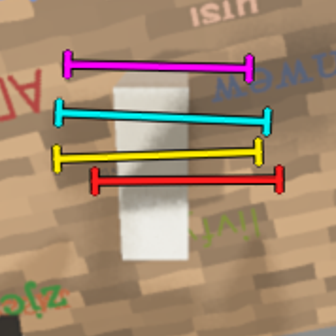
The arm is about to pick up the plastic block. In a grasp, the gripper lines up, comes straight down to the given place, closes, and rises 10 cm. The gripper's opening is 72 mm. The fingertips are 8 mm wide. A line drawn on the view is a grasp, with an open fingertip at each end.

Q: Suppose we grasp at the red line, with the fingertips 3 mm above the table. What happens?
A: It's held firmly, and lifts cleanly.
